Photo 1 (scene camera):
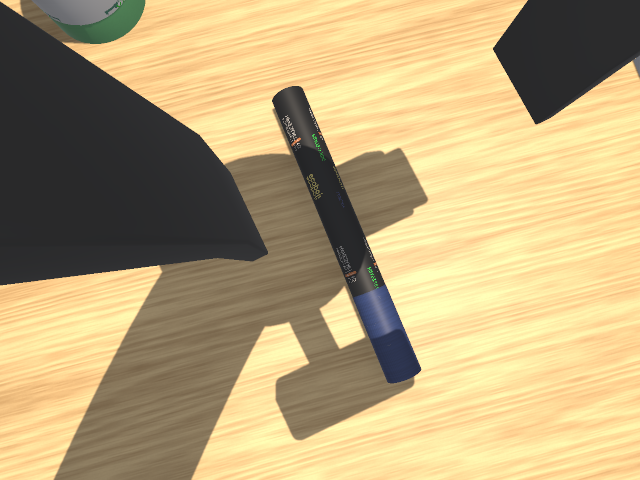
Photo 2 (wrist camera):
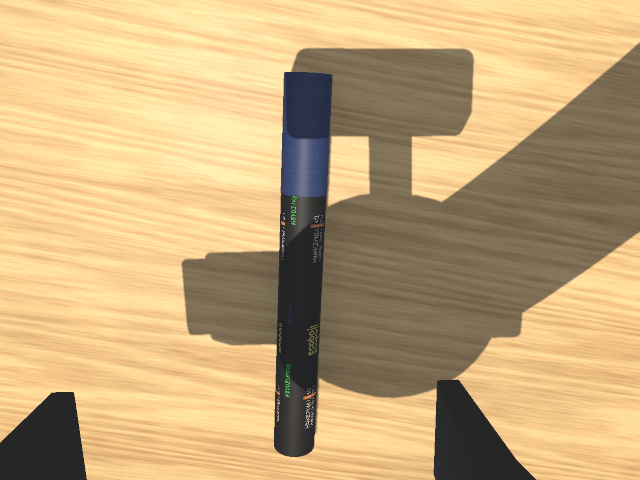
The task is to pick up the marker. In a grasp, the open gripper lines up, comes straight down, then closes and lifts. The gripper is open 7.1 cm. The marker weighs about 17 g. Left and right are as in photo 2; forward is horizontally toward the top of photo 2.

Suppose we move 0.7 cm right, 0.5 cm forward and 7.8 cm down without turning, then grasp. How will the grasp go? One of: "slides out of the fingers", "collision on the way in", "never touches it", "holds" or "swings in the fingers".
never touches it

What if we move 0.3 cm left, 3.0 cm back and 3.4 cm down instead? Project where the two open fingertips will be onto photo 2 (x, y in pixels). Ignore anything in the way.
(130, 462) and (388, 453)

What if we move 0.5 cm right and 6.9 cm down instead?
(182, 312) and (399, 306)
